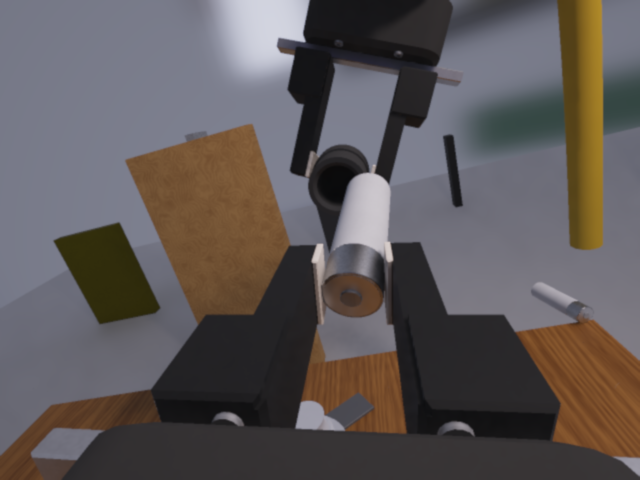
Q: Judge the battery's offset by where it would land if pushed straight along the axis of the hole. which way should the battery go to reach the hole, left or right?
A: left

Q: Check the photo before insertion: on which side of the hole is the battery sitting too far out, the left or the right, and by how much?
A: The right, 16.3 mm

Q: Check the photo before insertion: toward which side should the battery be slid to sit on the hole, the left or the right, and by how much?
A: The left, 16.3 mm

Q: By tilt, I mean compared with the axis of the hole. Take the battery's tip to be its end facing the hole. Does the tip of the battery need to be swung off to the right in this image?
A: No.

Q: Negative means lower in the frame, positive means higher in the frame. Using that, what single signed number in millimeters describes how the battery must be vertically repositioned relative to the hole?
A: -2.3 mm

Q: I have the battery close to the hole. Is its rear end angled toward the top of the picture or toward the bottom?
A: Bottom
